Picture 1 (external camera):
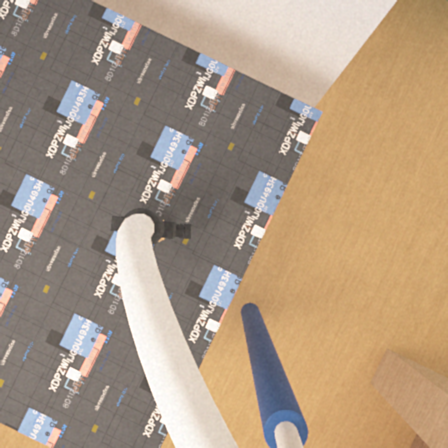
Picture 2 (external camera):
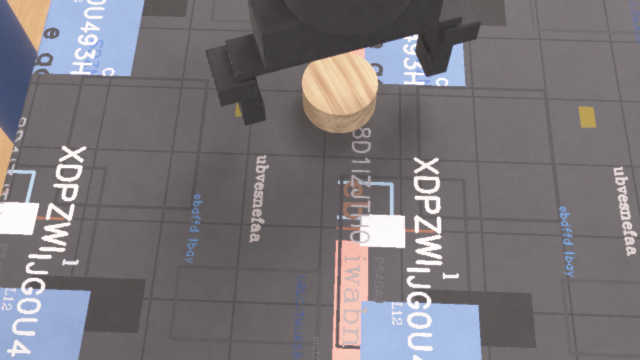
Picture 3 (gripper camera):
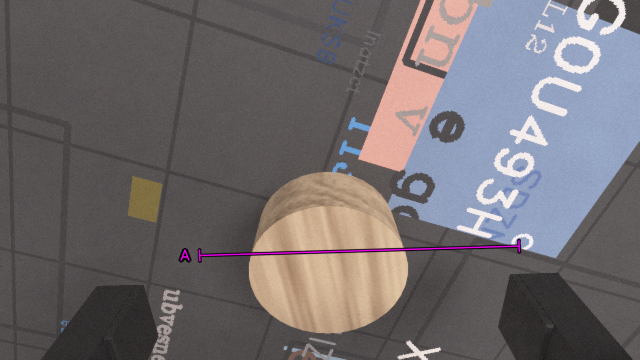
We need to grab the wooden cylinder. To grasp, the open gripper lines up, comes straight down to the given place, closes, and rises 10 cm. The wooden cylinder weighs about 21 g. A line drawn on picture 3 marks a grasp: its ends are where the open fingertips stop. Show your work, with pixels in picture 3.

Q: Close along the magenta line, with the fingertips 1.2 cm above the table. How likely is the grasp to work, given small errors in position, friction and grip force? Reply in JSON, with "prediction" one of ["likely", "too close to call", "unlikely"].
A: Open fingertips: [199, 255] and [519, 246]
Way in: clear.
The fingers overlap it by 1.0 cm from their tips.
Width at the pads: 4.5 cm
Once gripped, the pads press on it head-on.
Weight: about 21 g
Center of mass: [327, 252], 0.1 cm horizontally from the middle of where it's gripped
The pads can hold that.
Answer: {"prediction": "likely"}
